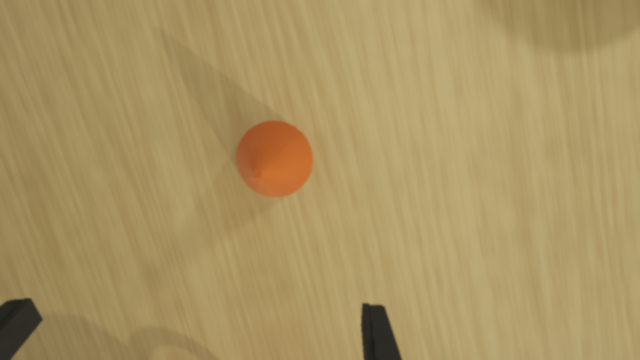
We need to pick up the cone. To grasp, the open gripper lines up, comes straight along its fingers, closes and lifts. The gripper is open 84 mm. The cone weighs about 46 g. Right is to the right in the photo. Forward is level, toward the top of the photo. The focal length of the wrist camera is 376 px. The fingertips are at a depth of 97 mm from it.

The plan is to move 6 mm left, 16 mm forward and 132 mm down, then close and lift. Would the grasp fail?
No
